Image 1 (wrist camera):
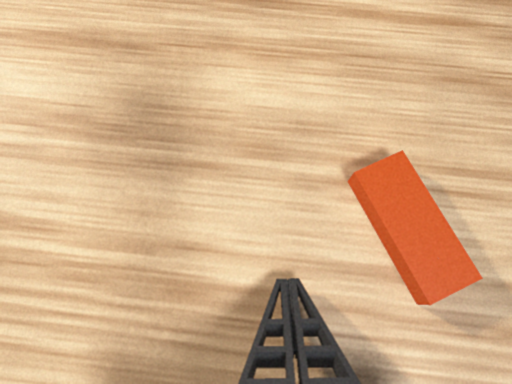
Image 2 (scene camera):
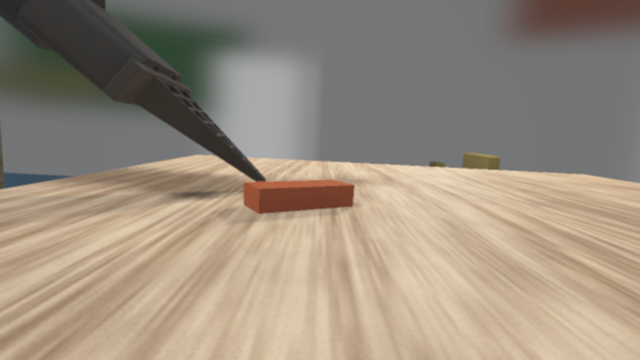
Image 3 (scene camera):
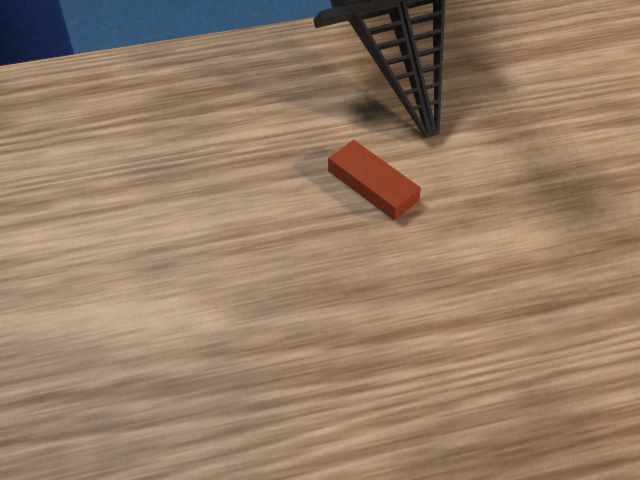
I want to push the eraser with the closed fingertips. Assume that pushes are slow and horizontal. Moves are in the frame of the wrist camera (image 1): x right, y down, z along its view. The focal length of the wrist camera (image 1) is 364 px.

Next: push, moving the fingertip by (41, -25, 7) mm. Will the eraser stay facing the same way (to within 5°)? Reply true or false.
false
